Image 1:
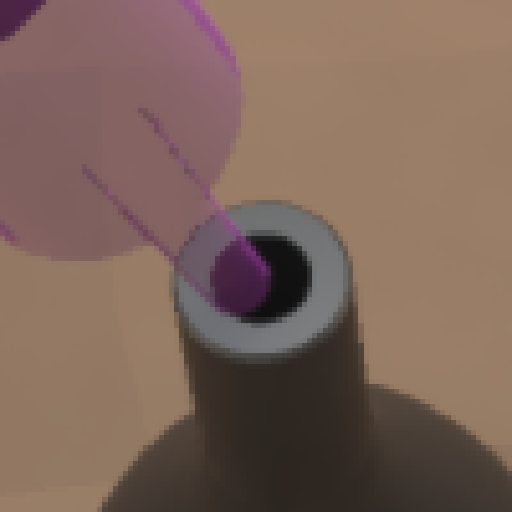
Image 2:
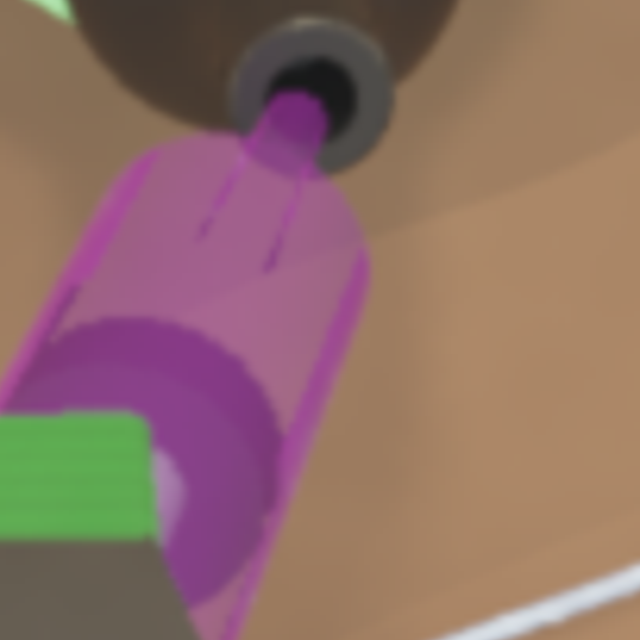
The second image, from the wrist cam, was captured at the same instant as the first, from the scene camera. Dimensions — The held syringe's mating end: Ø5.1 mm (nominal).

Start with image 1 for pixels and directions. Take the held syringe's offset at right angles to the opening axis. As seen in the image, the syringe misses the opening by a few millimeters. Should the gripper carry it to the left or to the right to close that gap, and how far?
To the right, 1.5 mm

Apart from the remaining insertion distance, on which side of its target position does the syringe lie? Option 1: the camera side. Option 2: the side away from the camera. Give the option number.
1

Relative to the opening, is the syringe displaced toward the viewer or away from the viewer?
Toward the viewer

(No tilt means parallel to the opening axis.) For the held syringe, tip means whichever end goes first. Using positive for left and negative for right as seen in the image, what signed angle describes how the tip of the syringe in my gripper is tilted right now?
-16°
